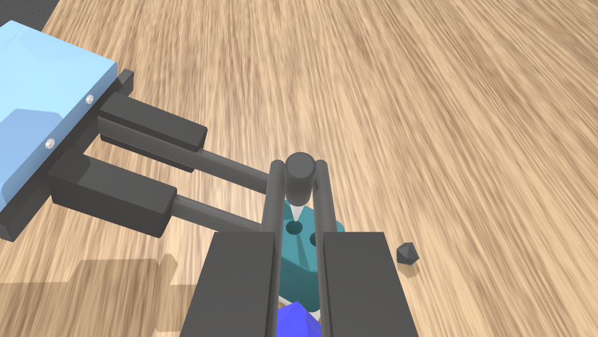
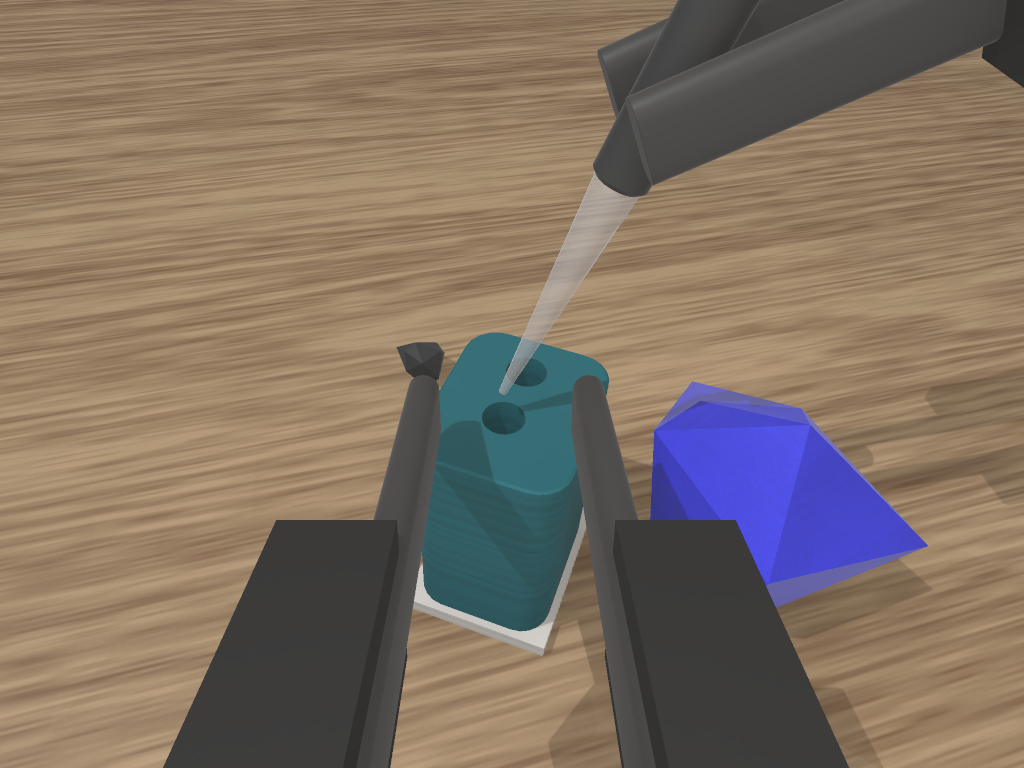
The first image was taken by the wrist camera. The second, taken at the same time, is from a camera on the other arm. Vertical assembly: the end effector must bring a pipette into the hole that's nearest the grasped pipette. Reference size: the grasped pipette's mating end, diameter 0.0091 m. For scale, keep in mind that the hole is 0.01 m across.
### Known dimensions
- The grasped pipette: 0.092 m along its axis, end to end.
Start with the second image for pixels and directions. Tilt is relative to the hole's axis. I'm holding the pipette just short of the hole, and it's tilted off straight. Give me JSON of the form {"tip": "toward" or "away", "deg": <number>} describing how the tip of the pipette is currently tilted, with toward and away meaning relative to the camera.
{"tip": "toward", "deg": 6}
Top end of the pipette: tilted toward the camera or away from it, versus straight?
Away
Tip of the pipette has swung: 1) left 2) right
1
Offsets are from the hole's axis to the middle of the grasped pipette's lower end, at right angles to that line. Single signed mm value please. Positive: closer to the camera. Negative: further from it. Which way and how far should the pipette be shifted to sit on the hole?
0.9
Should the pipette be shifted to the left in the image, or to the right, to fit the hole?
It should be shifted to the right.
